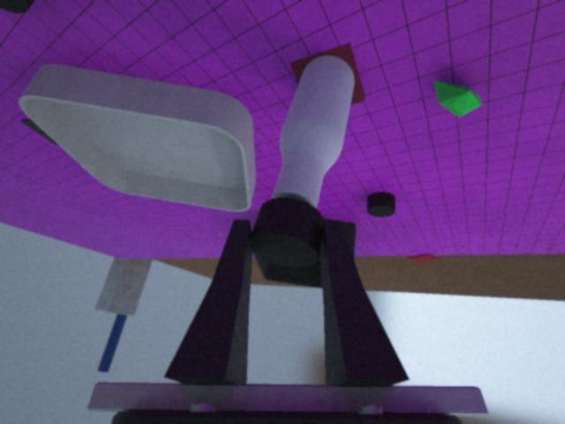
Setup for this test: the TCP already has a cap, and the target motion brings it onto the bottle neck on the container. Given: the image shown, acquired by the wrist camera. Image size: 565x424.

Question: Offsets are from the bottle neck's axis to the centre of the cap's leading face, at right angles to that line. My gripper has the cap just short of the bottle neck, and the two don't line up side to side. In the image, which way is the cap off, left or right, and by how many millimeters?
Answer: Right, 0.7 mm
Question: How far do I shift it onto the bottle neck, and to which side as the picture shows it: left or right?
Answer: 0.7 mm to the left
